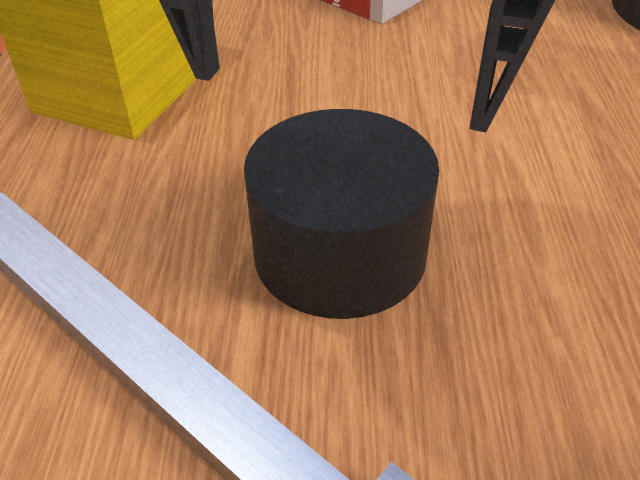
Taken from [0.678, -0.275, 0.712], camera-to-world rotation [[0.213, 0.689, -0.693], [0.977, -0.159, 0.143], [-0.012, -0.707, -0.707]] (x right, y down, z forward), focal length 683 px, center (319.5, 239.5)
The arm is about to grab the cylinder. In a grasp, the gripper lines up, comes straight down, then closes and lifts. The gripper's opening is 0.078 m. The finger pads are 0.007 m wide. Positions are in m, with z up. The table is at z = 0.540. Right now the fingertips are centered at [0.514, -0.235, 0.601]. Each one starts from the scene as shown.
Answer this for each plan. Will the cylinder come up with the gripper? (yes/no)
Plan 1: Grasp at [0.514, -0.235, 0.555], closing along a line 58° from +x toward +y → yes
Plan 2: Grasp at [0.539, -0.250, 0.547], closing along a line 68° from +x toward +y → no
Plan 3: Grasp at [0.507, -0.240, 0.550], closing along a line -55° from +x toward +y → yes
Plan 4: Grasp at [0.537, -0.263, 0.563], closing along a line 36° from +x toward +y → no
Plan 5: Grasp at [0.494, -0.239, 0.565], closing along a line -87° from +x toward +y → no
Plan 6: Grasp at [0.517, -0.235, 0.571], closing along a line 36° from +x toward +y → yes
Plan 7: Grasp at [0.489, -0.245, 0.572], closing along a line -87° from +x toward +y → no
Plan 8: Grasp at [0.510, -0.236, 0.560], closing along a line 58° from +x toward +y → yes
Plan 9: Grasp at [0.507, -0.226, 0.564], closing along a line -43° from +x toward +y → no
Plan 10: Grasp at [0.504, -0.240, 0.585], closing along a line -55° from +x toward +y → no
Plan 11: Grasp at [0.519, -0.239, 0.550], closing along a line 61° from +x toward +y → yes
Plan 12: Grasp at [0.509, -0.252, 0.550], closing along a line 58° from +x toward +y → no
